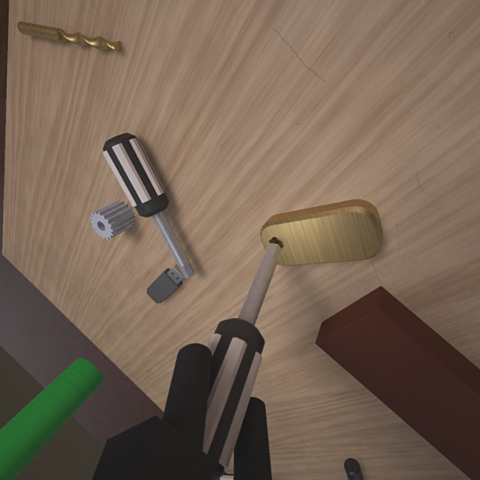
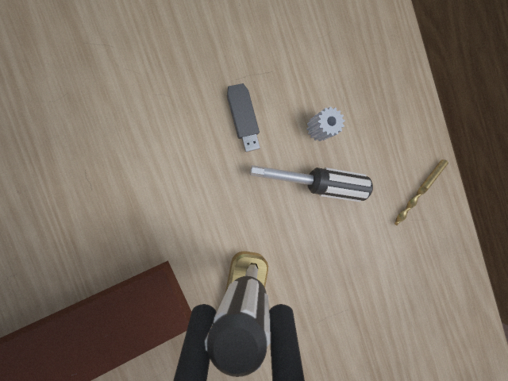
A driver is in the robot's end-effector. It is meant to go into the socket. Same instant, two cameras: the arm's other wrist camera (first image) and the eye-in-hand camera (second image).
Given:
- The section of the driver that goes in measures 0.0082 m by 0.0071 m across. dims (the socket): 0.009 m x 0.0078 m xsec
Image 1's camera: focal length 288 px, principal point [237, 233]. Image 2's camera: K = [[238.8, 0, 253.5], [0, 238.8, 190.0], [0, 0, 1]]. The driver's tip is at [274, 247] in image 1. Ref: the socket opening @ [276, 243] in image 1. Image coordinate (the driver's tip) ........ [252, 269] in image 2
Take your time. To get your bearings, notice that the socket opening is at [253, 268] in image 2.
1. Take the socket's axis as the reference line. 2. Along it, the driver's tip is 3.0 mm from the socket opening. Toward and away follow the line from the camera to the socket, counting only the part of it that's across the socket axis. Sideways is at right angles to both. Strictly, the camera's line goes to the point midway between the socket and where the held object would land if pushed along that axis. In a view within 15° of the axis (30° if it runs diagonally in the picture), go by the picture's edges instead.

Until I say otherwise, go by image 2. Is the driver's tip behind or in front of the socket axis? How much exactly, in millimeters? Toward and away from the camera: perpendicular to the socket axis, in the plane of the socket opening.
0.6 mm in front

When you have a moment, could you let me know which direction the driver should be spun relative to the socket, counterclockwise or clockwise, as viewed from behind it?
Clockwise

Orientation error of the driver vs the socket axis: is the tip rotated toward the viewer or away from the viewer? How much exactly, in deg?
10° away

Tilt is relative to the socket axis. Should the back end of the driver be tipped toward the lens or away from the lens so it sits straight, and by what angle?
Away from the lens, 10°

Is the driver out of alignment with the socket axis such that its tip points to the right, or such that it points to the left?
right

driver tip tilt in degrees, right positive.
10
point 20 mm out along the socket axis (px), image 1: [262, 262]
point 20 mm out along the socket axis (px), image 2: [258, 277]
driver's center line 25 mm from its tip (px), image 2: [250, 279]
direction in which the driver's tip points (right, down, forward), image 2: [0.05, 0.06, 1.00]
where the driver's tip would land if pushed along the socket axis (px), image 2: [251, 267]
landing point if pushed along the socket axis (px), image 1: [276, 245]

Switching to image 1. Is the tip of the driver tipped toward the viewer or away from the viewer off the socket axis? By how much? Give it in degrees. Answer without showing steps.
10° toward

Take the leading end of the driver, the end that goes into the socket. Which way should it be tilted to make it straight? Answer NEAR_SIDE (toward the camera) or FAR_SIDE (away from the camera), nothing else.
FAR_SIDE
